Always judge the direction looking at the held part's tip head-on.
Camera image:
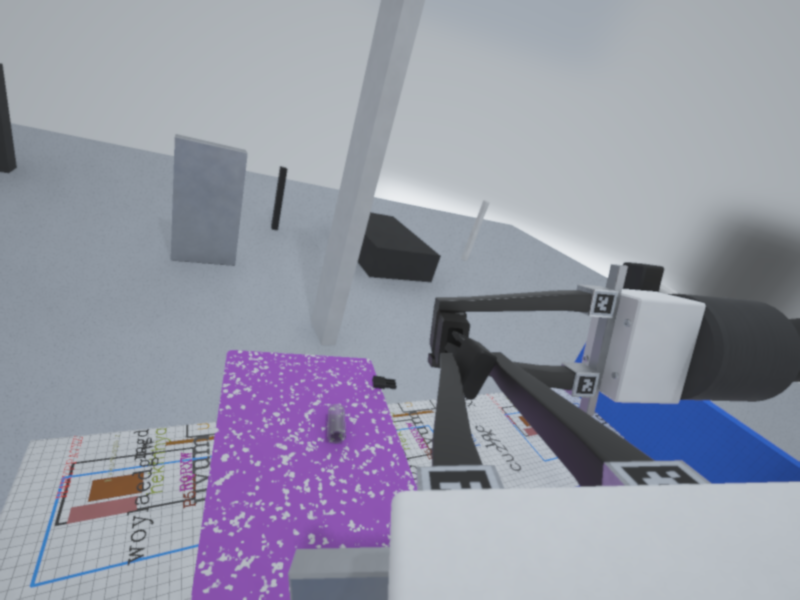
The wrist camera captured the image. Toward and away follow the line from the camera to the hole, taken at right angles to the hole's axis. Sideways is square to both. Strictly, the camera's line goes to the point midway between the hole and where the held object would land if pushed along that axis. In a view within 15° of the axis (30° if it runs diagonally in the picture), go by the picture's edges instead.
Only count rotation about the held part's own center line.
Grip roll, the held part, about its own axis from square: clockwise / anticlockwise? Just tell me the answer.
anticlockwise
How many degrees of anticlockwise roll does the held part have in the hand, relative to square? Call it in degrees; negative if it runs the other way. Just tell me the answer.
29
